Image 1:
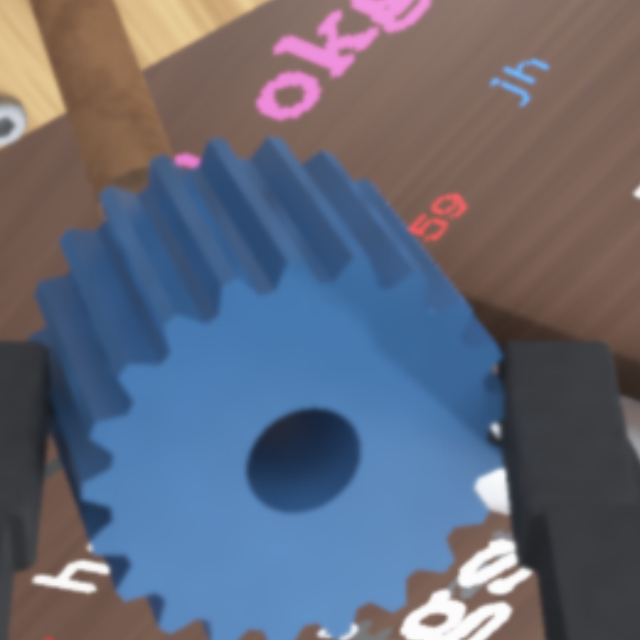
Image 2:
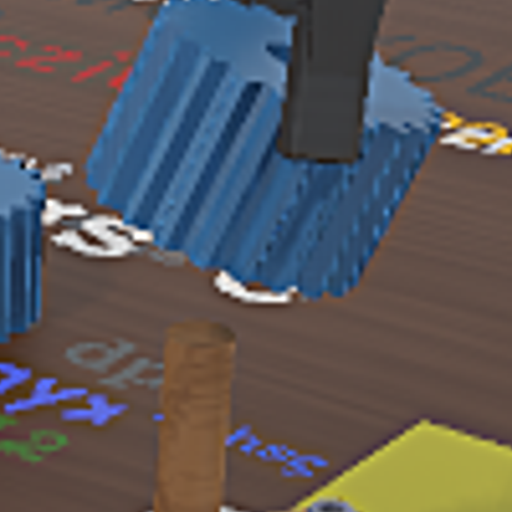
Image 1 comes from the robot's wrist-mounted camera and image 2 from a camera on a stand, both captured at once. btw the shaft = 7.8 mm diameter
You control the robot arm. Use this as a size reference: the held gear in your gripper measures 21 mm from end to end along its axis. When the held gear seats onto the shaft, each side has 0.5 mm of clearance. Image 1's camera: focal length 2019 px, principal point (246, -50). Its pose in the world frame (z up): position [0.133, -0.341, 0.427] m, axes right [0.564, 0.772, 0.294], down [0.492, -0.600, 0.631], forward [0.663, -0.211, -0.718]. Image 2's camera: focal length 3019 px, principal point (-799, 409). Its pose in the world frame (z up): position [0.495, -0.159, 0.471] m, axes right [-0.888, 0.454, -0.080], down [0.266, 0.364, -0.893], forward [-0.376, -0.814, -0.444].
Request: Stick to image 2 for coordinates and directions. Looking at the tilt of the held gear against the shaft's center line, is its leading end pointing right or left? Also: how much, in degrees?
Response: 21° left
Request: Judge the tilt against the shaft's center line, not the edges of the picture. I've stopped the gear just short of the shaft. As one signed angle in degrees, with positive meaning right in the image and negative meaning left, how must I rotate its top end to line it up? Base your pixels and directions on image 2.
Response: -21°
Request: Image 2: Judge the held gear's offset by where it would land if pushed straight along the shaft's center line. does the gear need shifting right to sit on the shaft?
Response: no
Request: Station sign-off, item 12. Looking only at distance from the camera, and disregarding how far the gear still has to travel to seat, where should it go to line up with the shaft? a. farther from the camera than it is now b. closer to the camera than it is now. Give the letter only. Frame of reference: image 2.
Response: a
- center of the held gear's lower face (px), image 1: (225, 319)
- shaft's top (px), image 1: (141, 197)
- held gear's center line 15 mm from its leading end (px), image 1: (279, 416)
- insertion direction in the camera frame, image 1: [-0.29, -0.63, 0.72]
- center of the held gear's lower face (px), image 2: (219, 223)
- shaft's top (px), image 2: (200, 334)
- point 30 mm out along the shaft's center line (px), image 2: (218, 95)
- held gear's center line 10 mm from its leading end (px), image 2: (258, 147)
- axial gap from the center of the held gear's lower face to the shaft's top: 15 mm
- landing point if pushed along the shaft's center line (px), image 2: (210, 345)
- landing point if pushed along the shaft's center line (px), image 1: (175, 185)
